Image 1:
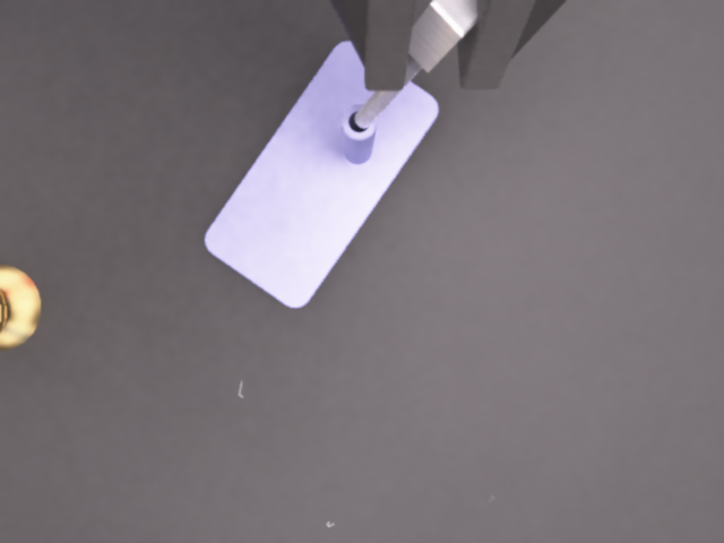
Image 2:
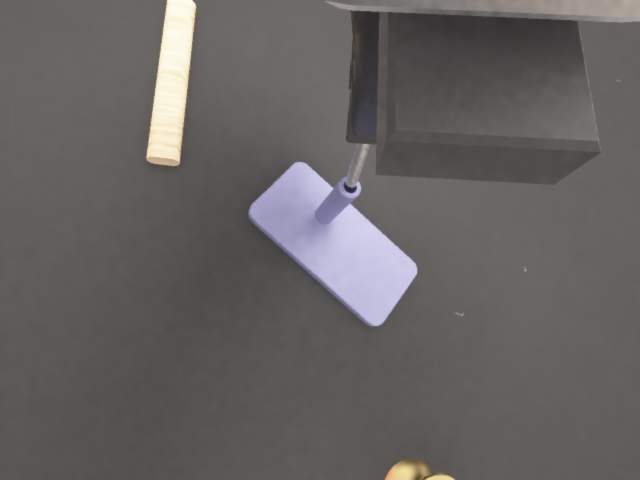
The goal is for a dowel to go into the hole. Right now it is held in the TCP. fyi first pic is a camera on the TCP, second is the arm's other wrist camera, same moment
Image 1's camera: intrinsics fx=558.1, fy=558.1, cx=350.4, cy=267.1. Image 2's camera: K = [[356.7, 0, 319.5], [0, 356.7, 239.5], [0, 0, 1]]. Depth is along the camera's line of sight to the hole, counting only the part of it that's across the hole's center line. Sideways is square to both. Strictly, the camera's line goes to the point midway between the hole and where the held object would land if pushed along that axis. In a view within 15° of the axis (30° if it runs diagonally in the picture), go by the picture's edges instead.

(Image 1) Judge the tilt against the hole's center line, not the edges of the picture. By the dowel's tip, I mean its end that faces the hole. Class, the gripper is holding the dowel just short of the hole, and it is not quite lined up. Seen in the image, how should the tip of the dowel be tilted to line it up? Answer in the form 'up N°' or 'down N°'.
up 8.4°
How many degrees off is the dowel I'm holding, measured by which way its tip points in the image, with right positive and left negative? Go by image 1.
-18.3°
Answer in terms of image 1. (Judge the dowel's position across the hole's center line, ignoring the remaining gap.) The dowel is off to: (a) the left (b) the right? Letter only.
b
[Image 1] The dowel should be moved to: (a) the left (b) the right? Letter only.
a
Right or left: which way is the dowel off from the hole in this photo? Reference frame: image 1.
It's off to the right.
